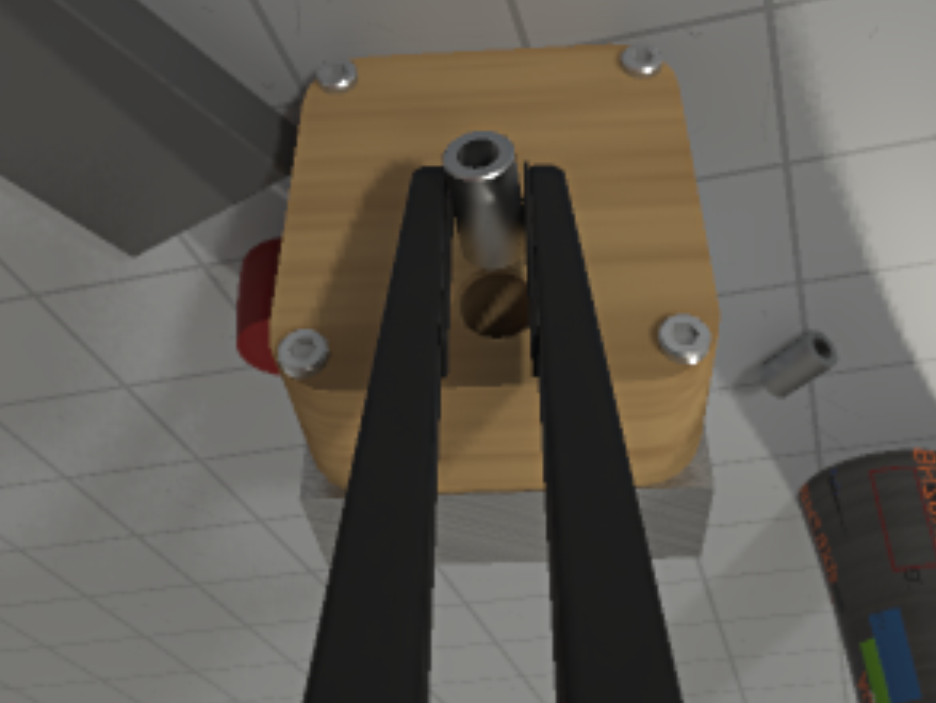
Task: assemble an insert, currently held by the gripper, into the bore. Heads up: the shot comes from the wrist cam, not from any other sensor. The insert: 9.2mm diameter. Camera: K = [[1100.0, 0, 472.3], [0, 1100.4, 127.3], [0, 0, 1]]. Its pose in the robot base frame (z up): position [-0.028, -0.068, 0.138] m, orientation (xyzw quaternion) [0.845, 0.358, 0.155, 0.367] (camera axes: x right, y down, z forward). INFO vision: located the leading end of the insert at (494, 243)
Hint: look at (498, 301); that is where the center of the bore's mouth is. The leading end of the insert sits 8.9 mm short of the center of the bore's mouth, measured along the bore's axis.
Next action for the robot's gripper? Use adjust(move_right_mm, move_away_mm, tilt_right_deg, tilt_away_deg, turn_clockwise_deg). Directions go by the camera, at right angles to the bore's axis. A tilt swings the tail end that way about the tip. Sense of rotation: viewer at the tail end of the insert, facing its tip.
adjust(-0.3, -3.3, 3, -6, 0)

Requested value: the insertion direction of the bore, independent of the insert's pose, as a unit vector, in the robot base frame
[0.77, -0.64, 0.00]

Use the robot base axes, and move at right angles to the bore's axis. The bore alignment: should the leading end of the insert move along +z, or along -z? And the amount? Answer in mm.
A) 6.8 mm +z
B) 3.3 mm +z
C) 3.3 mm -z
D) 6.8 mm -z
B

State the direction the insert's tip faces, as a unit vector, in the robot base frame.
[0.80, -0.59, 0.10]

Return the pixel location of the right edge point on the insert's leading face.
(528, 239)

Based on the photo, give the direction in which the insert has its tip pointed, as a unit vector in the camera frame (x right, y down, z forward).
[0.14, 0.75, 0.65]

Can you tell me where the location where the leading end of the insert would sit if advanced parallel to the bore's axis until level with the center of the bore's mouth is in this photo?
(498, 282)

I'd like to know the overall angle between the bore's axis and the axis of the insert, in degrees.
7.1°
